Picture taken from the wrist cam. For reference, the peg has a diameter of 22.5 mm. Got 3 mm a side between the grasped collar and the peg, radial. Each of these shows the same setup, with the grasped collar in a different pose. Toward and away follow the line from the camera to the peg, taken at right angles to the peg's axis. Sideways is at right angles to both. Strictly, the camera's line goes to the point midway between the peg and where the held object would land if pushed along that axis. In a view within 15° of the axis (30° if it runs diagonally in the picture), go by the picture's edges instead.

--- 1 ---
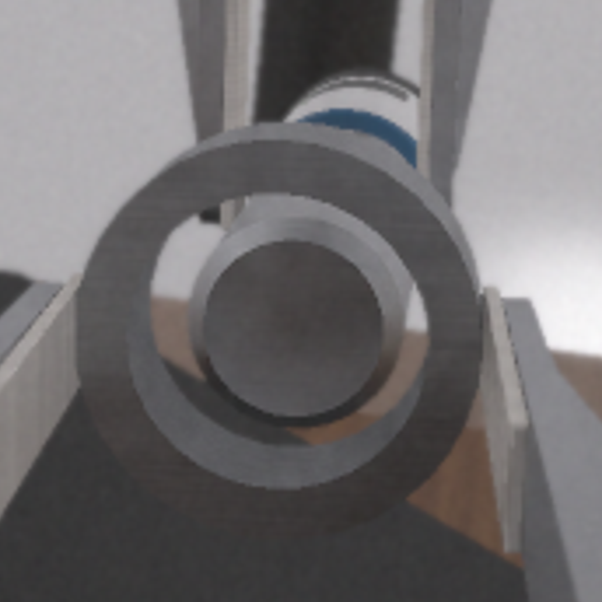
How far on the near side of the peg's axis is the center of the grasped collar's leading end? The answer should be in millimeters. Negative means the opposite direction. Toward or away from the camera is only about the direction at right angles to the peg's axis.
2.2

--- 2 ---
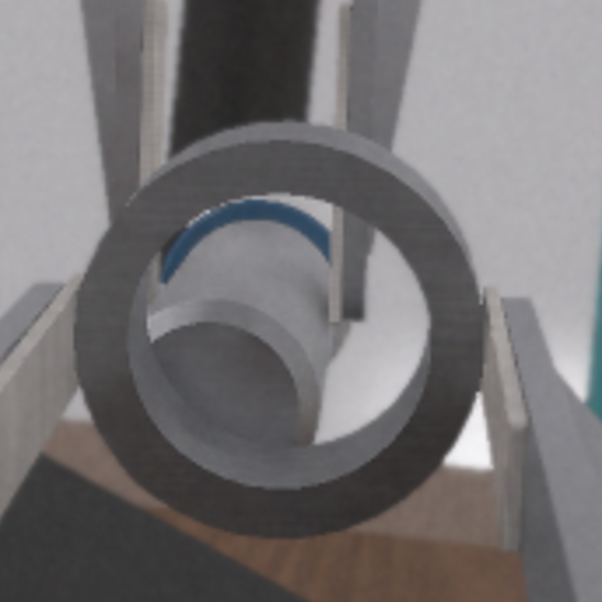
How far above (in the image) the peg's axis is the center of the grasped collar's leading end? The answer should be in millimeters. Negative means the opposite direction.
10.7

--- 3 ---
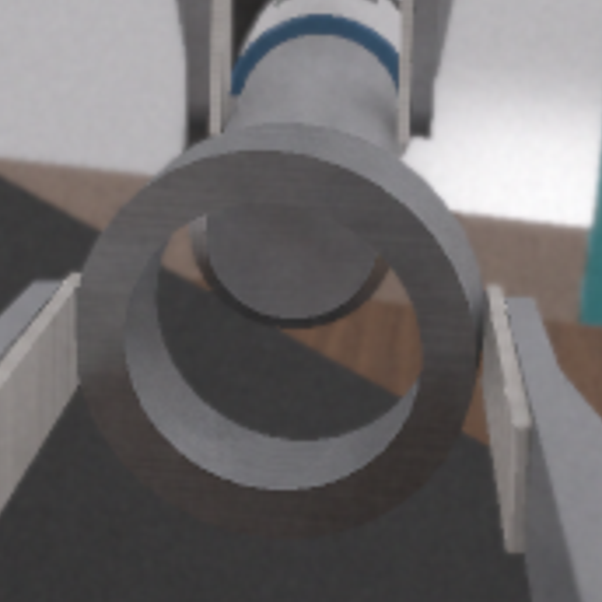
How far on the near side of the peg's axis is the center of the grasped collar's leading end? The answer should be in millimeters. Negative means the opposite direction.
-3.7

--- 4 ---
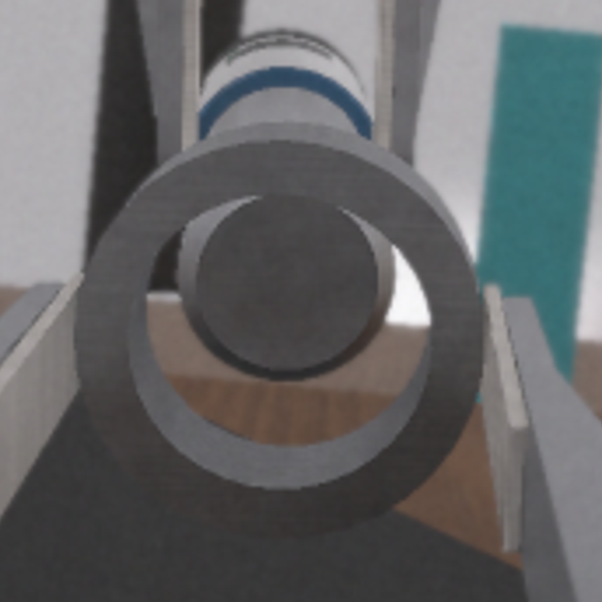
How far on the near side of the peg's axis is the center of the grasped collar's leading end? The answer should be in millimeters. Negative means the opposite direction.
-2.5

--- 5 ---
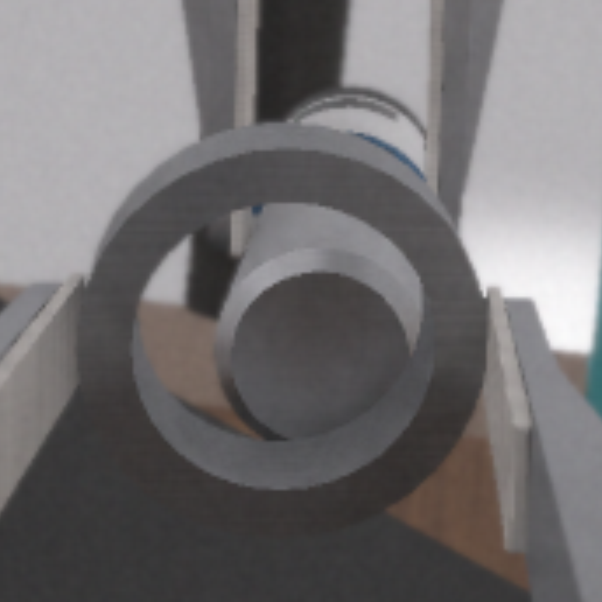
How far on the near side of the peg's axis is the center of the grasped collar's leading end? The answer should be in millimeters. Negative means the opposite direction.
5.5

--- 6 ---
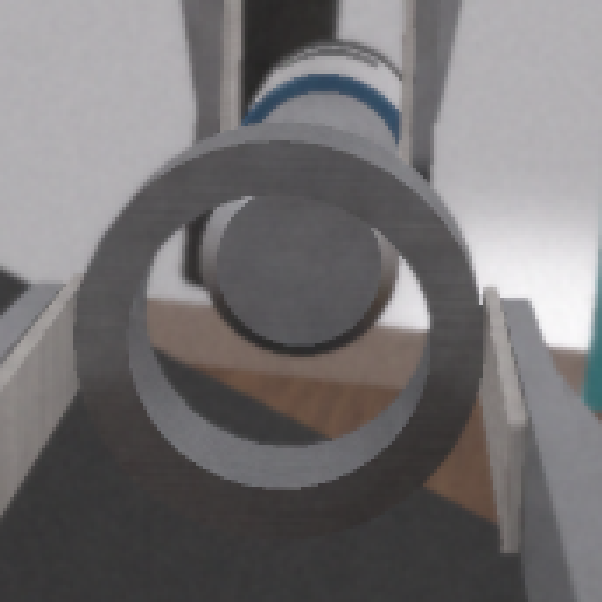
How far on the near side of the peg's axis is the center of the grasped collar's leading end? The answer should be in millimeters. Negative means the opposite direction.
0.0

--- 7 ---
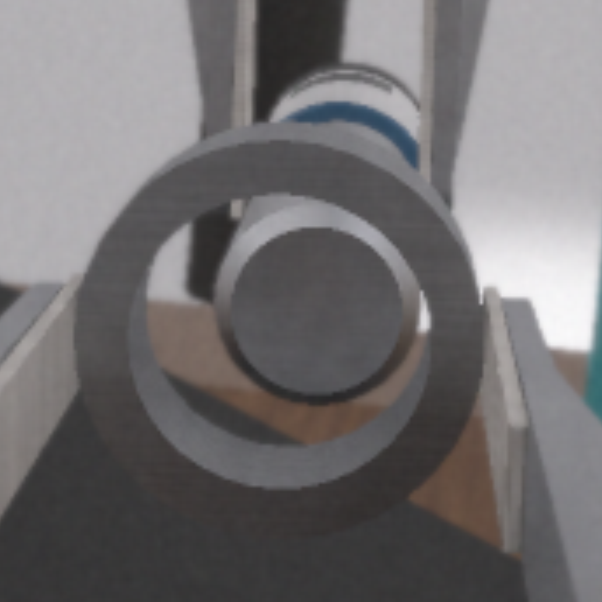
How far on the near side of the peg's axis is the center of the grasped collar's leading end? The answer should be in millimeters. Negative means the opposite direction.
2.4

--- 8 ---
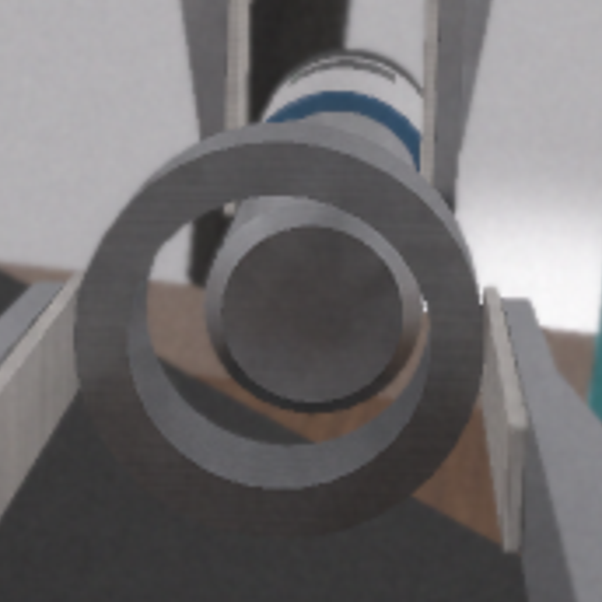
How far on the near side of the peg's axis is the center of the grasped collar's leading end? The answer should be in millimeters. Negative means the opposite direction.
0.3
